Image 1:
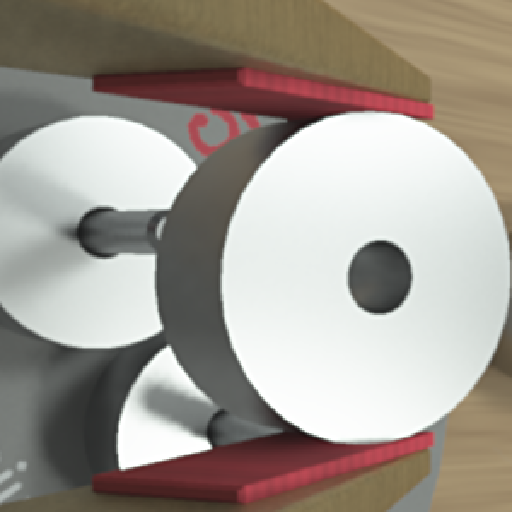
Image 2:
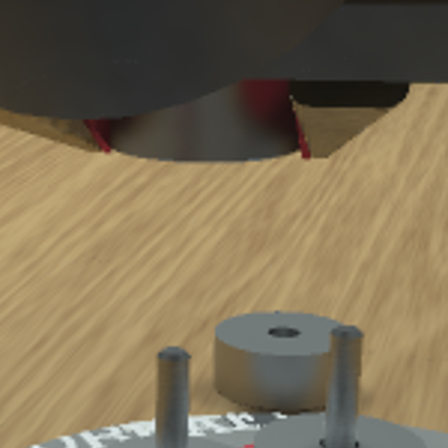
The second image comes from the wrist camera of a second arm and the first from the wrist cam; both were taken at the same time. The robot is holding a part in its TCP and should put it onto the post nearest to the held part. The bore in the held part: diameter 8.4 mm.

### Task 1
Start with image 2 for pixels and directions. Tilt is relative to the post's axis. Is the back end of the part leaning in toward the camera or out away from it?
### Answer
away

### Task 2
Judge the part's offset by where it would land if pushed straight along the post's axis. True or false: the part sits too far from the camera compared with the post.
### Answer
False

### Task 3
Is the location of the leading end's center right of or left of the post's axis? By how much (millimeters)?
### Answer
right, 5 mm

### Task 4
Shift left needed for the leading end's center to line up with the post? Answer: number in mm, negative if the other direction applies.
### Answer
5
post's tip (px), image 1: [173, 231]
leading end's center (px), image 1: [307, 274]
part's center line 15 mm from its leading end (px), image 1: [378, 277]
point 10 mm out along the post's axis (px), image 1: [203, 231]
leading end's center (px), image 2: [204, 146]
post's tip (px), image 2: [173, 350]
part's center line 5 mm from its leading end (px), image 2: [205, 119]
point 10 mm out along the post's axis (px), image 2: [174, 303]
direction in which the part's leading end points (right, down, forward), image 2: [0.02, 0.94, 0.34]
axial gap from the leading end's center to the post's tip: 42 mm
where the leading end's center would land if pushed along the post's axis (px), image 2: [198, 354]
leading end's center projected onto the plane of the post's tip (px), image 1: [161, 268]
